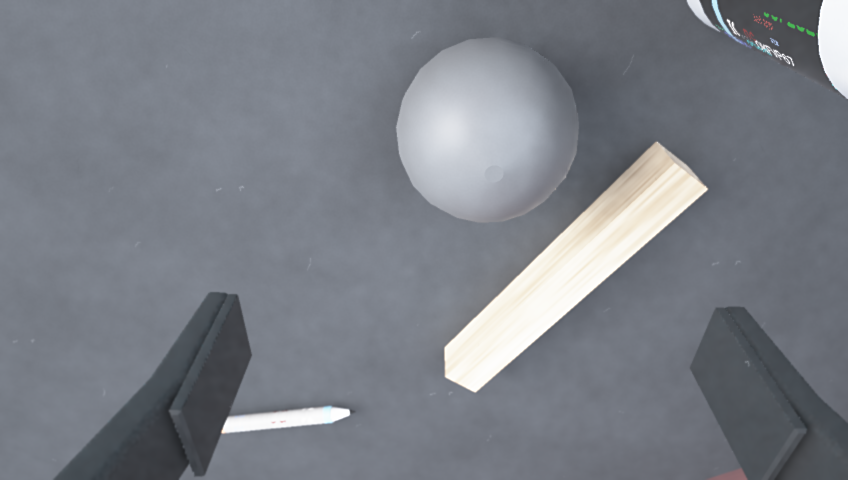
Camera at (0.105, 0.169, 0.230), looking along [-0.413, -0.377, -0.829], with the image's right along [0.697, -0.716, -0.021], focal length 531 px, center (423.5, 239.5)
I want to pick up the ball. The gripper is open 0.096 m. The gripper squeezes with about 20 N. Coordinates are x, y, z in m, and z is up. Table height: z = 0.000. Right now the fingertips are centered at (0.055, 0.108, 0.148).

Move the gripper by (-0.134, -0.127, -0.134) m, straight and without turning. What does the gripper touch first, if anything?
Nothing

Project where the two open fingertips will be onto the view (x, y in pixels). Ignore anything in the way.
(363, 397) and (519, 402)
